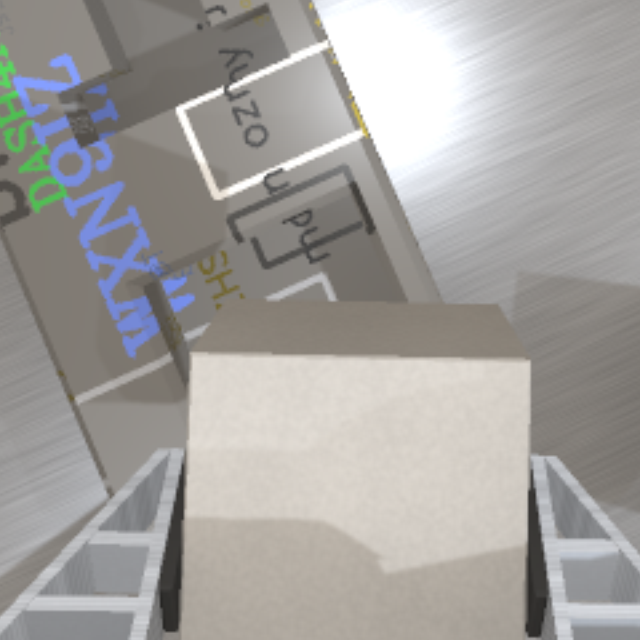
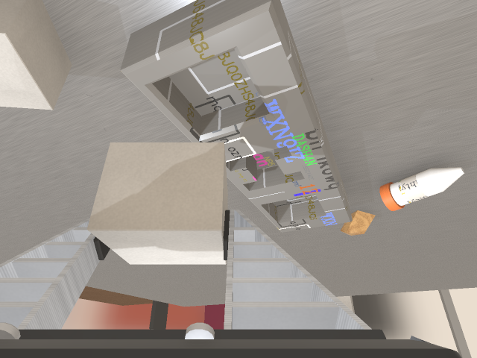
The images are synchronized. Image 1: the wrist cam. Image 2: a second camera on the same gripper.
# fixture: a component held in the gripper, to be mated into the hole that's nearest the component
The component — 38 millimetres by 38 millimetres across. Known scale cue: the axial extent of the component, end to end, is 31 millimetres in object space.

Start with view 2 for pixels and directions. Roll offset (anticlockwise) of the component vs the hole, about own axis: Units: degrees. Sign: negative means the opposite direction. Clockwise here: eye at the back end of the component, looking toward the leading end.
-25
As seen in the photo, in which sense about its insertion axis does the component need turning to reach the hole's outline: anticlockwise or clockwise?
anticlockwise
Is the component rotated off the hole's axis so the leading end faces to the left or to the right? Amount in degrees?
0 degrees
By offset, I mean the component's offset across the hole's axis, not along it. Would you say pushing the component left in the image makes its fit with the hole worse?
Yes
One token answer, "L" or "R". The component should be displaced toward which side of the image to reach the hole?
R
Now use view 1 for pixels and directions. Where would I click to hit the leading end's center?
x=358, y=439
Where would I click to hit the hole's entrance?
x=290, y=347
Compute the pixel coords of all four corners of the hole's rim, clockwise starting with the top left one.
x=139, y=288, x=349, y=195, x=441, y=406, x=230, y=502
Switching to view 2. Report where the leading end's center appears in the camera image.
x=177, y=171
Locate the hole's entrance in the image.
x=214, y=102
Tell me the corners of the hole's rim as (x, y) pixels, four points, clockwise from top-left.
x=151, y=86, x=234, y=52, x=270, y=116, x=200, y=138
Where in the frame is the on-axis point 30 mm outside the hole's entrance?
x=211, y=156
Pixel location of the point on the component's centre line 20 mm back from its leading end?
x=171, y=219
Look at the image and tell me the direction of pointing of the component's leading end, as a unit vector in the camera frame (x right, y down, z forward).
[0.00, -0.86, 0.50]
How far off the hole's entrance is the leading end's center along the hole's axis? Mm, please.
39.3 mm
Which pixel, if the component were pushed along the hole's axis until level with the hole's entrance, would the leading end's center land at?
x=186, y=97
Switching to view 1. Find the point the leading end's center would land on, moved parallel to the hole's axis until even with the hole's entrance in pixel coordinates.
x=361, y=366
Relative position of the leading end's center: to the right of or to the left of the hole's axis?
Right
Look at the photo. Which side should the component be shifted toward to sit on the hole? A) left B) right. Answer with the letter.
A
